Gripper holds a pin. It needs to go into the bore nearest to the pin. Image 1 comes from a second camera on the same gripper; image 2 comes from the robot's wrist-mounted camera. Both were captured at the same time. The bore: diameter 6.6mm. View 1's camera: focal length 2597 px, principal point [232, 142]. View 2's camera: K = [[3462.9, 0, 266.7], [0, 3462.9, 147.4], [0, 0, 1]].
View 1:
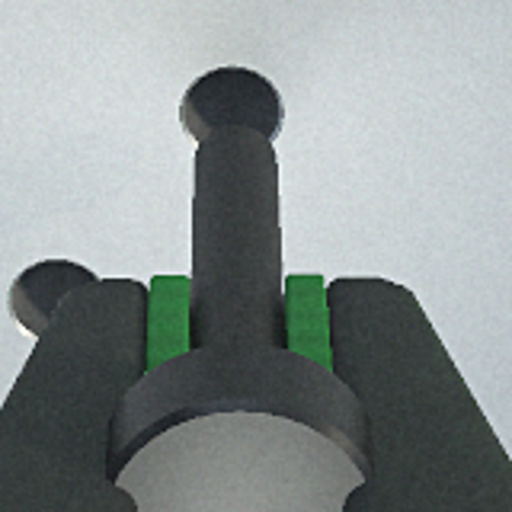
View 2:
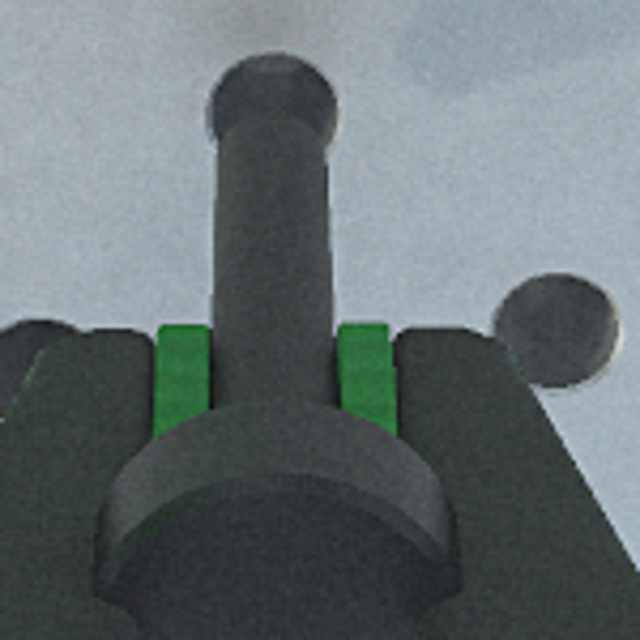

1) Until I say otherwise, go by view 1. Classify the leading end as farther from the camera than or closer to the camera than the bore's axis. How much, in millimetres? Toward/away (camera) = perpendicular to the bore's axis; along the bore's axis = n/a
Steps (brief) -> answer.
View 1: leading end at [235, 160], bore at [231, 113]
View 2: leading end at [271, 158], bore at [274, 117]
Let g be the gap along the axis, d the offset away from view 1's camera, and s the offset to the right in view 1
s ≈ 0.2 mm
In view 1 it looks 3.1 mm out along the axis: 0.43 g + 0.9 d = 3.1
In view 2 it looks 2.1 mm out along the axis: 0.36 g - 0.93 d = 2.1
Solving: g = 6.6 mm, d = 0.3 mm
Answer: 0.3 mm farther
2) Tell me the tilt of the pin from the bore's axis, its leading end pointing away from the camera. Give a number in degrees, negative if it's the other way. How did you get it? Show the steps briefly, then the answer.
If it were straight, the pin would be seen about 27° from end-on
It's seen about 24° from end-on
Its rear end leans 27 - 24 = 3° closer to the camera, so its leading end points farther from the camera
Answer: +3
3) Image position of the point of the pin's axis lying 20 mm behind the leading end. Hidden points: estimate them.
[237, 300]
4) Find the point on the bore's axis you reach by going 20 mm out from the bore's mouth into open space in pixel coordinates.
[233, 254]
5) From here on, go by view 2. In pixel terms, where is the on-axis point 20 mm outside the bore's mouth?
[277, 276]
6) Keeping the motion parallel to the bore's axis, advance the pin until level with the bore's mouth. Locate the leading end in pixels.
[270, 111]
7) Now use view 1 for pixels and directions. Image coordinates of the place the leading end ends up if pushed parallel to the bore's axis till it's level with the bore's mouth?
[234, 117]
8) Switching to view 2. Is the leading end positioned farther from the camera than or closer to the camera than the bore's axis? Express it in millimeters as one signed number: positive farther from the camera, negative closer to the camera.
-0.3
